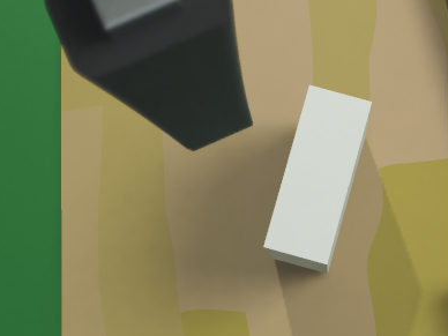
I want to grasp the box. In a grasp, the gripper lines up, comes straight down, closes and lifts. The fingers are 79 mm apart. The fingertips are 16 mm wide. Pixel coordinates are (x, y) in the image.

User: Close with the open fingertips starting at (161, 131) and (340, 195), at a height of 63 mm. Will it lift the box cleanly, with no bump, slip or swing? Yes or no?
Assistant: No
